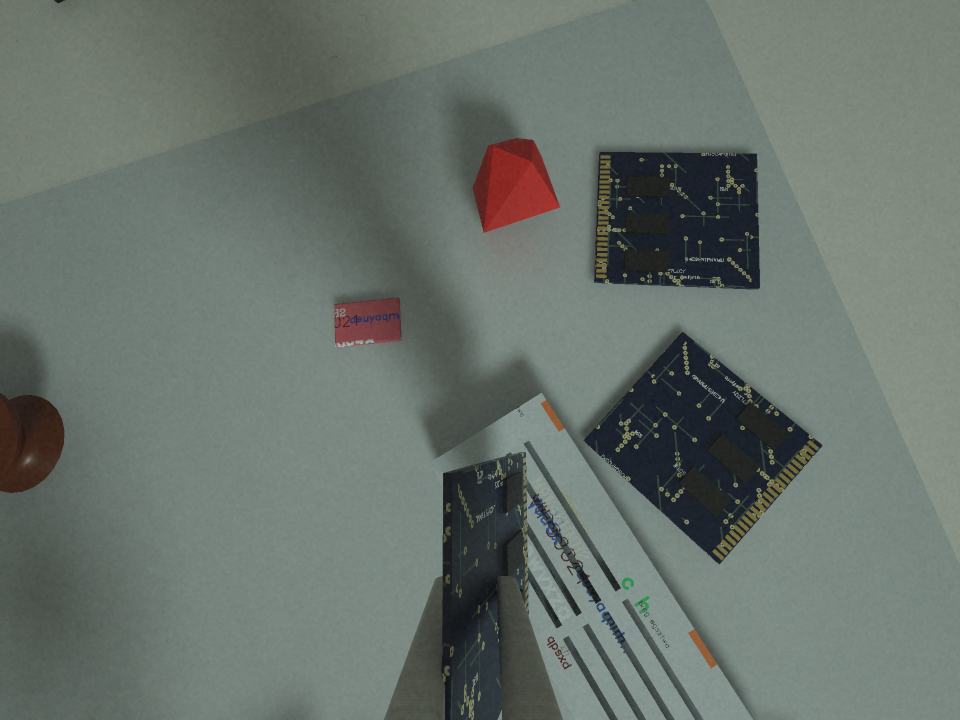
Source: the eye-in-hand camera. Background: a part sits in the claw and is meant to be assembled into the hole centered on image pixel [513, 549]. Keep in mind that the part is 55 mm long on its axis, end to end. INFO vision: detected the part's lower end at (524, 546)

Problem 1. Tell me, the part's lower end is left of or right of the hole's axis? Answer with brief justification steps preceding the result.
Leading end at (524, 546), hole at (513, 549)
Gap along the axis ≈ 17.5 mm
Pushed straight in, it lands at (524, 532)
Its miss has a component of 11.2 px right
Scale that way ≈ 3.27 px/mm
Offset = 11.2 / 3.27 = 3.4 mm
=> Right
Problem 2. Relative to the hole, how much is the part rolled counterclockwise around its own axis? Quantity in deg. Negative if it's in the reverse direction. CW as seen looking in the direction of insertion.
-32
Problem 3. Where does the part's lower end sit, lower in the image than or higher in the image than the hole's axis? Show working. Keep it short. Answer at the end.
Leading end at (524, 546), hole at (513, 549)
Gap along the axis ≈ 17.5 mm
Pushed straight in, it lands at (524, 532)
Its miss has a component of 16.4 px up in the image
Scale that way ≈ 3.43 px/mm
Offset = 16.4 / 3.43 = 4.8 mm
=> Higher
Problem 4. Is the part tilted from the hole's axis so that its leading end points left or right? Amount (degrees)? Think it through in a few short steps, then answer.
Leading end at (524, 546)
50 mm back along its center line: (457, 626)
If it were straight, that would be at (525, 622)
The difference has a component of 68.2 px left
At about 6.16 px/mm, that's 68.2 / 6.16 = 11.1 mm
Its rear end leans asin(11.1 / 50) = 13° that way, so its leading end points right
=> 13 degrees right
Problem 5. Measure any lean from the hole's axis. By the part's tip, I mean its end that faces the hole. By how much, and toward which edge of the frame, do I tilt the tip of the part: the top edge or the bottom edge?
2° toward the bottom edge
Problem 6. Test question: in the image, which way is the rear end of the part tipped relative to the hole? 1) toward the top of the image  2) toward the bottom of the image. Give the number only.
2
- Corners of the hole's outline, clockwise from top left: (468, 478), (474, 475), (562, 624), (556, 628)
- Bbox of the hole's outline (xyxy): [468, 475, 562, 628]
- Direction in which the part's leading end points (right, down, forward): [0.31, 0.13, 0.94]
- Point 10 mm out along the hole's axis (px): (513, 557)
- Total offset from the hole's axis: 5.9 mm
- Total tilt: 13 degrees
